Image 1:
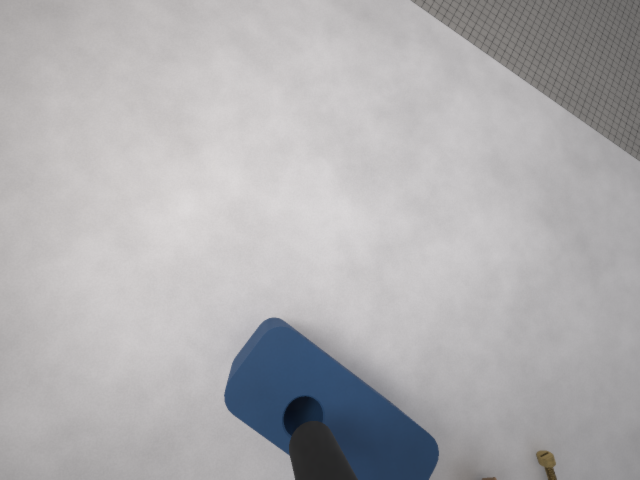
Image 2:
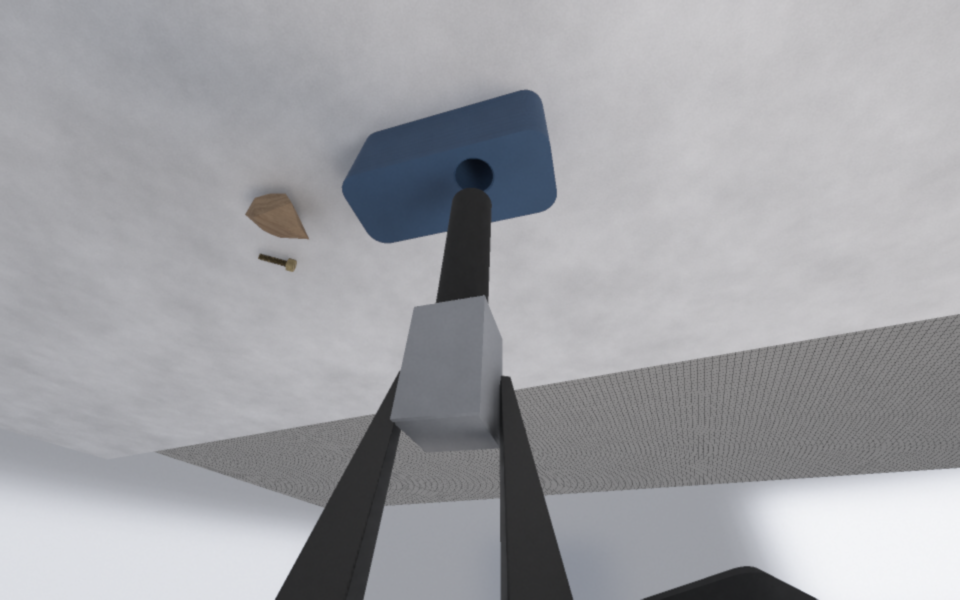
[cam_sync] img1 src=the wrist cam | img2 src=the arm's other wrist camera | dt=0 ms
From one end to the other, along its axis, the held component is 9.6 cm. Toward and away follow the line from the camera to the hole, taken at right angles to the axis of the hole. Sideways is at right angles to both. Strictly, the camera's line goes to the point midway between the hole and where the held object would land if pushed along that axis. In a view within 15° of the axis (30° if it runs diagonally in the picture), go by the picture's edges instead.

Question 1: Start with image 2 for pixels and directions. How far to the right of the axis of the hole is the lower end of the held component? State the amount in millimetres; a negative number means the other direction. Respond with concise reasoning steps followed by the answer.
Tip at (472, 202), hole at (473, 177)
Gap along the axis ≈ 21.6 mm
Pushed straight in, it lands at (474, 175)
Its miss has a component of 0.6 px right
Scale that way ≈ 2.22 px/mm
Offset = 0.6 / 2.22 = 0.3 mm
=> 0.3
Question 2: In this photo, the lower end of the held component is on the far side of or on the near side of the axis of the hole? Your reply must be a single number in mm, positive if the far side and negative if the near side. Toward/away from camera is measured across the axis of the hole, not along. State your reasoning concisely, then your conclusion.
Image 2: tip at (472, 202), hole at (473, 177)
Image 1: tip at (310, 443), hole at (303, 418)
Let g be the gap along the axis, d the offset away from image 2's camera, and s the offset to the right in image 2
s ≈ 0.3 mm
In image 2 it looks 10.0 mm out along the axis: 0.5 g + 0.87 d = 10.0
In image 1 it looks -0.9 mm across the axis (right is positive): 0.99 d - 0.14 s = -0.9
Solving: g = 21.5 mm, d = -0.9 mm
=> -0.9
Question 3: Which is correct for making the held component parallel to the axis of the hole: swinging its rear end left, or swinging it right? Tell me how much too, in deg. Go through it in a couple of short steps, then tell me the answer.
Tip at (472, 202)
50 mm back along its center line: (463, 292)
If it were straight, that would be at (463, 292)
The difference has a component of 0.0 px right
At about 3.13 px/mm, that's 0.0 / 3.13 = 0.0 mm
Its rear end leans asin(0.0 / 50) = 0° that way
=> 0°
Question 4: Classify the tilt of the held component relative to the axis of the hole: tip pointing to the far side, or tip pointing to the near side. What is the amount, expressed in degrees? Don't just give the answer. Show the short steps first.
Tip at (472, 202)
50 mm back along its center line: (463, 292)
If it were straight, that would be at (463, 292)
The difference has a component of 0.0 px to the far side
At about 2.11 px/mm, that's 0.0 / 2.11 = 0.0 mm
Its rear end leans asin(0.0 / 50) = 0° that way
=> 0°
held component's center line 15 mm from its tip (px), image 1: (319, 465)
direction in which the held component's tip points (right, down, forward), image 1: [-0.21, 0.15, 0.97]
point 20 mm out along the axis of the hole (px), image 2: (471, 202)
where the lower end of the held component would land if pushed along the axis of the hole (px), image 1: (301, 419)
